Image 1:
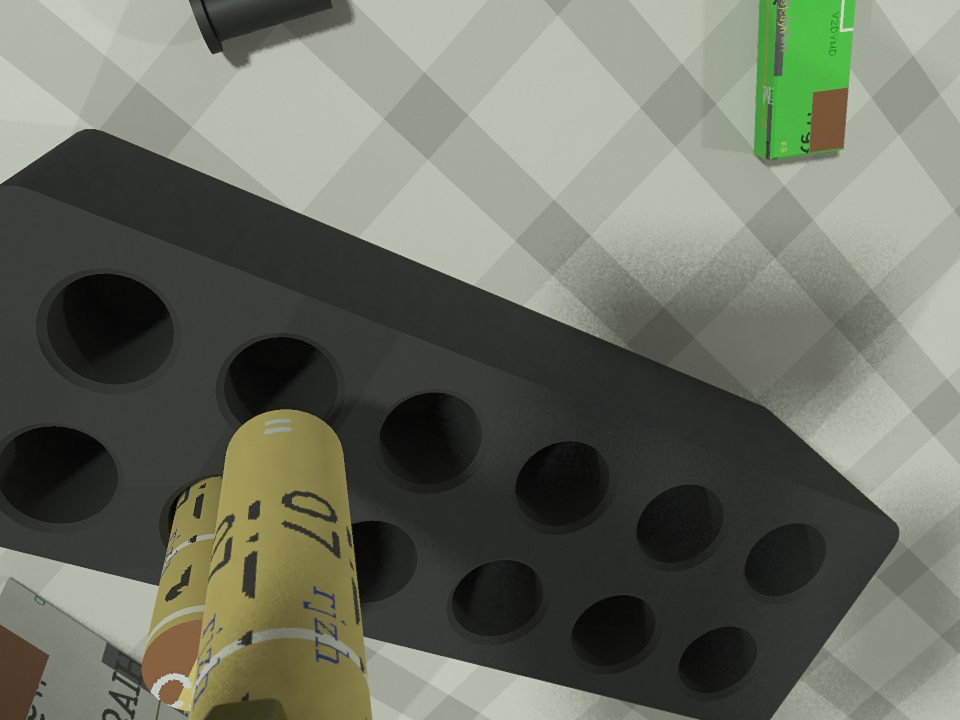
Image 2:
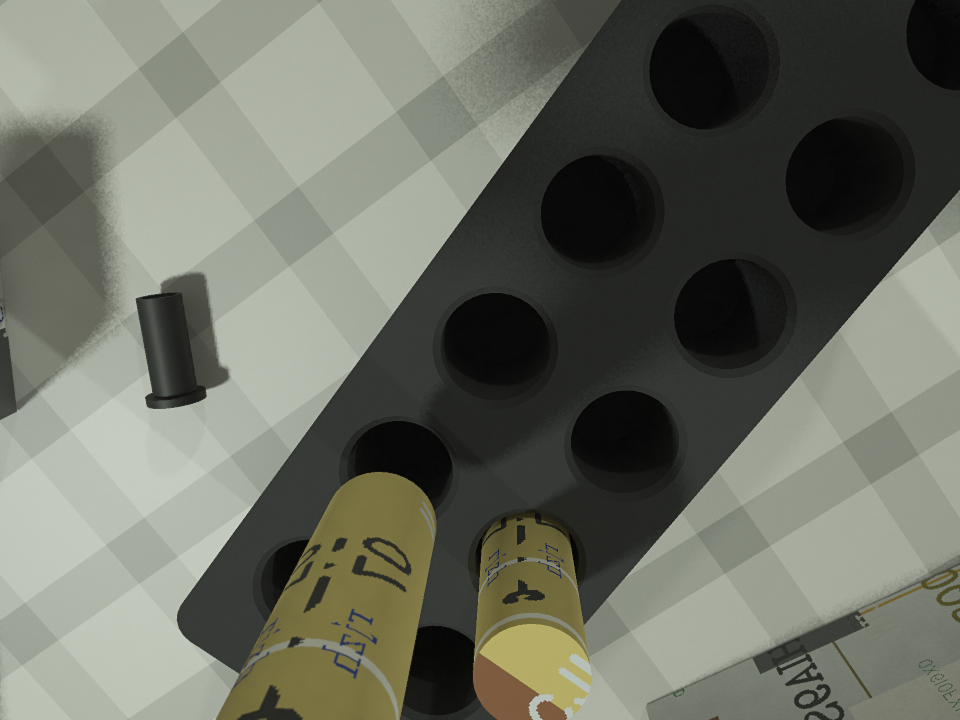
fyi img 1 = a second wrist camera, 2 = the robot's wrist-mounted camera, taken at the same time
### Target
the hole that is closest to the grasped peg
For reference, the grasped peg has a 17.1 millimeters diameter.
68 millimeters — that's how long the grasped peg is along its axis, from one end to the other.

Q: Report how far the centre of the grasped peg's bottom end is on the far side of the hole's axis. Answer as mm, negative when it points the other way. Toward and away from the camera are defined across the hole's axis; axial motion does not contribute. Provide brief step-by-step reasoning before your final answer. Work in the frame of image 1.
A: Image 1: leading end at [285, 461], hole at [281, 391]
Image 2: leading end at [381, 524], hole at [399, 474]
Let g be the gap along the axis, d the offset away from image 1's camera, and s the offset to the right in image 1
s ≈ 0.8 mm
In image 1 it looks 10.3 mm out along the axis: 0.43 g + 0.91 d - 0.01 s = 10.3
In image 2 it looks 0.0 mm across the axis (right is positive): 1.0 d - 0.06 s = 0.0
Solving: g = 23.9 mm, d = 0.0 mm
So: 0.0
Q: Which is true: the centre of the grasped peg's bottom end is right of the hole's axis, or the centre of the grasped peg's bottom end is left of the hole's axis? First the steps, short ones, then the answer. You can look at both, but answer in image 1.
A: Leading end at [285, 461], hole at [281, 391]
Gap along the axis ≈ 24.1 mm
Pushed straight in, it lands at [286, 391]
Its miss has a component of 4.9 px right
Scale that way ≈ 5.92 px/mm
Offset = 4.9 / 5.92 = 0.8 mm
So: Right
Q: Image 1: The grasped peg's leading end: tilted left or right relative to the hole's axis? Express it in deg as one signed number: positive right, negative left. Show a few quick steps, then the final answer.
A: Leading end at [285, 461]
30 mm back along its center line: [283, 589]
If it were straight, that would be at [283, 588]
The difference has a component of 0.4 px right
At about 8.79 px/mm, that's 0.4 / 8.79 = 0.0 mm
Its tail end leans asin(0.0 / 30) = 0° that way
So: 0
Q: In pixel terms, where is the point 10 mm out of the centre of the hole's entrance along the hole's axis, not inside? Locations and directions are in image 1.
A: [280, 417]
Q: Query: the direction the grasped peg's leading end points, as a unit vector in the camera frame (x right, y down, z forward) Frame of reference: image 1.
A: [-0.20, -0.39, 0.90]
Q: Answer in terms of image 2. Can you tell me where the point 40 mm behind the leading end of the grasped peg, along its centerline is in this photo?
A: [328, 675]
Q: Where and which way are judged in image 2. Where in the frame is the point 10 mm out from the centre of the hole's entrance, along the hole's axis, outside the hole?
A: [391, 494]
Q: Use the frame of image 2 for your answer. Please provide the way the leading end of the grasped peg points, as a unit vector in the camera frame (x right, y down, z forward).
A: [0.03, -0.22, 0.97]
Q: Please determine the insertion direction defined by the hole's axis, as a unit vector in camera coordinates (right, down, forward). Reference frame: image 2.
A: [0.03, -0.22, 0.97]
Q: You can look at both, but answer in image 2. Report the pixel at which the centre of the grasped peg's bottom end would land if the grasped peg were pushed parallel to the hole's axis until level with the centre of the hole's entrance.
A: [400, 470]
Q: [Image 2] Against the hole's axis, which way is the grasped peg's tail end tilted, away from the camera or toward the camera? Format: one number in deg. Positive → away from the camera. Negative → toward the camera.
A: 0
